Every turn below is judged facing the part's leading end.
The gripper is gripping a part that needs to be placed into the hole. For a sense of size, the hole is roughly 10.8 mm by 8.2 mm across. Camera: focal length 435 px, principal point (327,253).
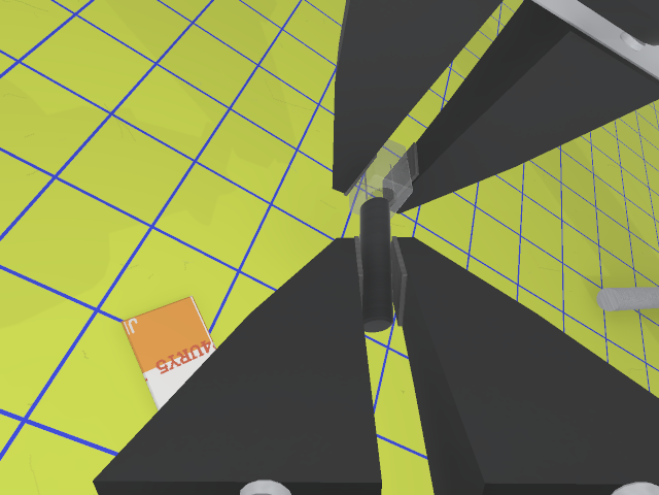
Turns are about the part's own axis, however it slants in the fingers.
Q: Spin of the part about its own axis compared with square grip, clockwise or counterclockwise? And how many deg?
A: Counterclockwise, 27.6 degrees

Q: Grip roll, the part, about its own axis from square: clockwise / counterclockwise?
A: Counterclockwise
